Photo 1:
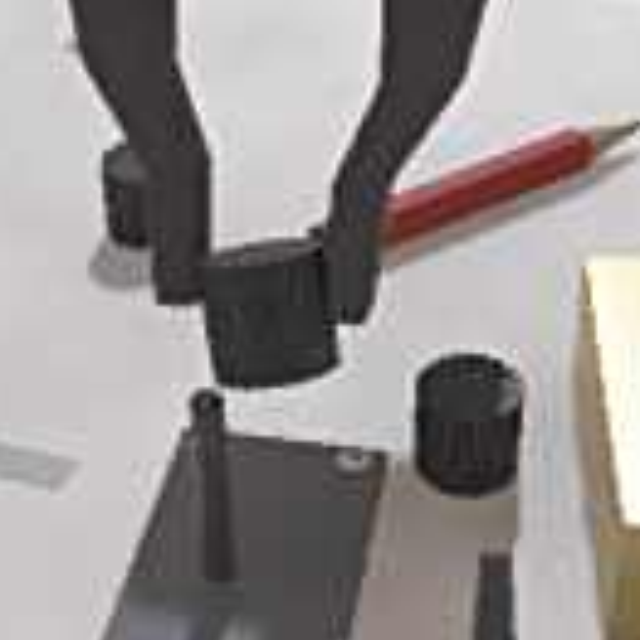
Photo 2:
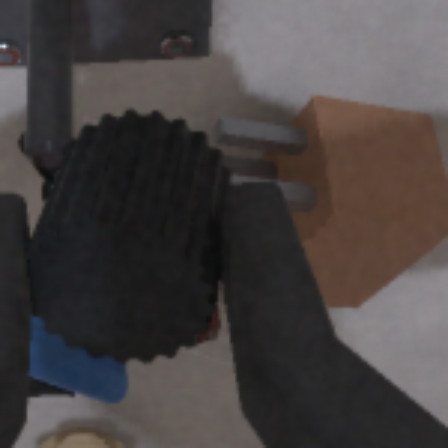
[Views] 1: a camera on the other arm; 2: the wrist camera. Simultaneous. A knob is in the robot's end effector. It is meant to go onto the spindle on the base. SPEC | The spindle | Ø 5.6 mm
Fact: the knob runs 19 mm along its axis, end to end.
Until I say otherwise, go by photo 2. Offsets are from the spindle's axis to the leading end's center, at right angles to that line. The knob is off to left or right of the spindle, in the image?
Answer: Right
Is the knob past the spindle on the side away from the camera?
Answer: No
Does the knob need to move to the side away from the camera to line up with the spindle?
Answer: Yes
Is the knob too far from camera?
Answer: No
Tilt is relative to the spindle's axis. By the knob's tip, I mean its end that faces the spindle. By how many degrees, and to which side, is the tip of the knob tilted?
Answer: 12.7° to the right
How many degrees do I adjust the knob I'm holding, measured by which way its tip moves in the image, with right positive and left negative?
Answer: -12.7°
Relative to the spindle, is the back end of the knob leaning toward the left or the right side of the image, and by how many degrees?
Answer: Toward the left side, 12.7 degrees
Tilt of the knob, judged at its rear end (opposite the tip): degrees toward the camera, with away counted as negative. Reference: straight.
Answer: 22.5°
